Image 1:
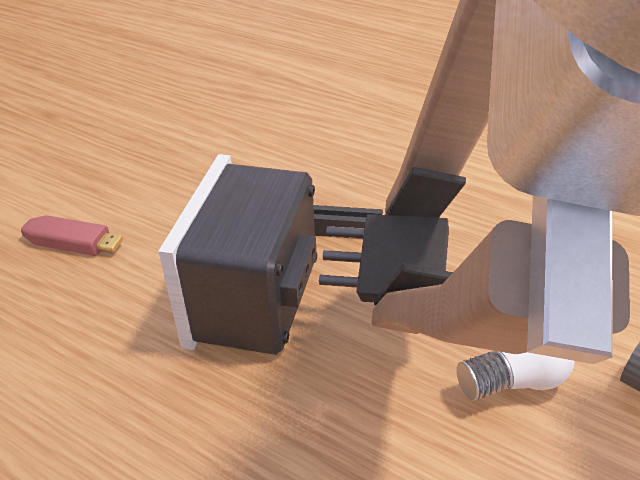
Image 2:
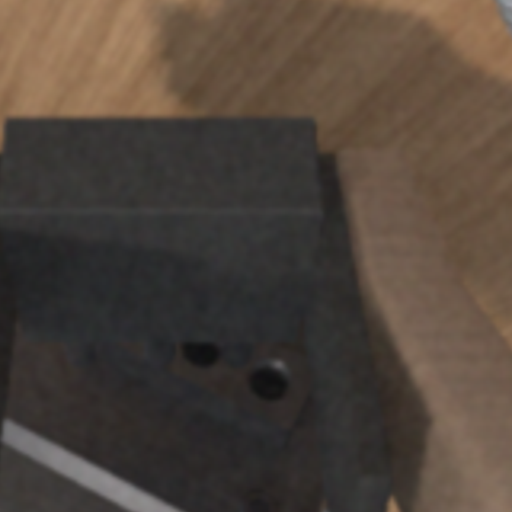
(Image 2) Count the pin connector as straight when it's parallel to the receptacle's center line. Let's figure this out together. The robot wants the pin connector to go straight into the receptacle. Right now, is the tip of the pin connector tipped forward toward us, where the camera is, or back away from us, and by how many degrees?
Back away from us, 5 degrees.
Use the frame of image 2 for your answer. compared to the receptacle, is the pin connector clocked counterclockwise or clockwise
counterclockwise
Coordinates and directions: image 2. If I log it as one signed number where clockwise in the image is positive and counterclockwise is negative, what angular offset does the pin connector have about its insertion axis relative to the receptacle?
-28°
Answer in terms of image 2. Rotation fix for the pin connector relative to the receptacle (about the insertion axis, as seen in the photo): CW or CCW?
CW
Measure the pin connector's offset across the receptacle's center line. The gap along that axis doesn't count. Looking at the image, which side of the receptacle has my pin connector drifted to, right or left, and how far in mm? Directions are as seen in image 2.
Left, 4.4 mm
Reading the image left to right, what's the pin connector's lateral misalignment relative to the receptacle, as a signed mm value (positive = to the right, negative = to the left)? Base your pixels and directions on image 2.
-4.4 mm
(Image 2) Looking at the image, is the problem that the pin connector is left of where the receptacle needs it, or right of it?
It's left of it.
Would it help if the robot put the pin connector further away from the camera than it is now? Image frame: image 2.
Yes
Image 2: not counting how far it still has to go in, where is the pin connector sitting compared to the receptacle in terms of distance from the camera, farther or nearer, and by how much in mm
nearer, 4.0 mm
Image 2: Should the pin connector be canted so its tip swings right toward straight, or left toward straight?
Left
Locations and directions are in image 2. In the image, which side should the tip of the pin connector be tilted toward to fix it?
Left
